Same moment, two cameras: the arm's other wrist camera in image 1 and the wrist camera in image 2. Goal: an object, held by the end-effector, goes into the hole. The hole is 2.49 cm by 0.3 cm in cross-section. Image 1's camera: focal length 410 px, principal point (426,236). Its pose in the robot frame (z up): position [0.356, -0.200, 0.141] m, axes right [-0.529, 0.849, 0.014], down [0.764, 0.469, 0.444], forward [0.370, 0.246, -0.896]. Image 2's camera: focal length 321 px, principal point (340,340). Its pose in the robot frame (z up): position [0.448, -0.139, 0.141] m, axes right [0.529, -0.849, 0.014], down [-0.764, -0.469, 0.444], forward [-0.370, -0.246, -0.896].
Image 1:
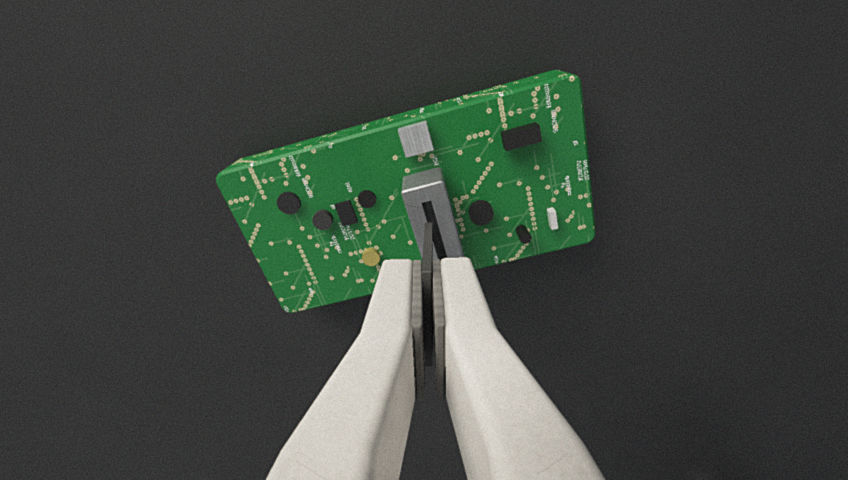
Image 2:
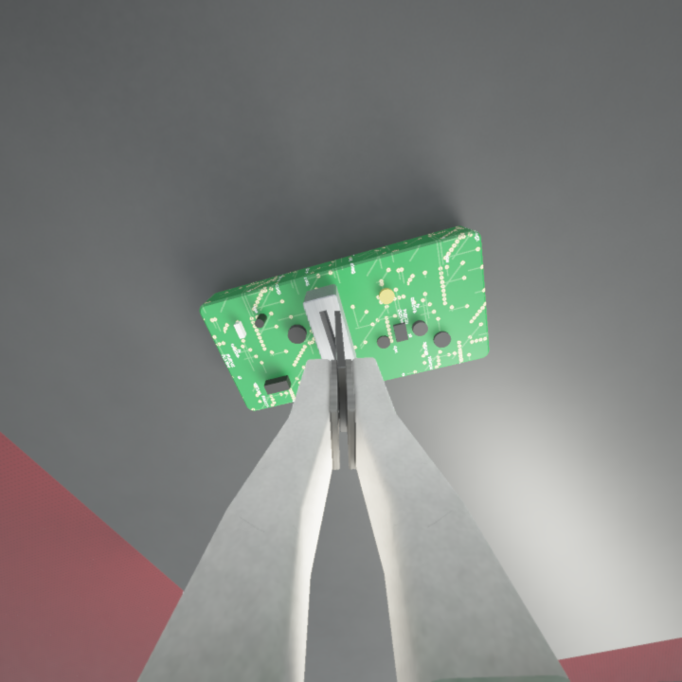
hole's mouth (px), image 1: (437,238)
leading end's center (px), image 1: (429,261)
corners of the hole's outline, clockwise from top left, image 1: (421,202), (431,200), (451,271), (442,273)
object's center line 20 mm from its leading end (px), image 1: (428,294)
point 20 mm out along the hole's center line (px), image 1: (439,273)
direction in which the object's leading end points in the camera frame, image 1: [0.02, -0.35, 0.94]
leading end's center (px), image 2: (338,340)
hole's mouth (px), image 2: (331,339)
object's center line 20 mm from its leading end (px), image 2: (340,374)
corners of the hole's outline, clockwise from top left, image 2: (318,311), (326,309), (343,365), (336,367)
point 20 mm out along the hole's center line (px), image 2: (331,366)
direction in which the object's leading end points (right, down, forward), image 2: [-0.05, -0.53, 0.84]
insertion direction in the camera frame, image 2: [-0.01, -0.44, 0.90]
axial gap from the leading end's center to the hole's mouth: 7.7 mm
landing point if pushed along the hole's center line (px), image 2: (338,331)
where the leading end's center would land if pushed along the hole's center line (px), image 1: (428,249)

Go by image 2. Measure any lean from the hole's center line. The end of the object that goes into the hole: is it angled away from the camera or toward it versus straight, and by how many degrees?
Toward the camera, 6°

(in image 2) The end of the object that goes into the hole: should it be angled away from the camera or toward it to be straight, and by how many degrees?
Away from the camera, 6°

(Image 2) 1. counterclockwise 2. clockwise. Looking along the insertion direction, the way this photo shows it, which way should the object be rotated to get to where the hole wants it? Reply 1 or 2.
1

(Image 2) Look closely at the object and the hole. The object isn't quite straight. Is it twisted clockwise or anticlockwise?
clockwise

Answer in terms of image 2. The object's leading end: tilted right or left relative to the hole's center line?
left

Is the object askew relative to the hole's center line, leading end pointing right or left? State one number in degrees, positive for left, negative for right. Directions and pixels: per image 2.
2

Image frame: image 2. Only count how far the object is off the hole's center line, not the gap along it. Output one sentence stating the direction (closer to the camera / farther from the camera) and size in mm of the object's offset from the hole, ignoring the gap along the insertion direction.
The object is 3.7 mm closer to the camera.

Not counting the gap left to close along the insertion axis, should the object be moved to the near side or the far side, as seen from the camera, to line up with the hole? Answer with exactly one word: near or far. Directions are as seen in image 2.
far
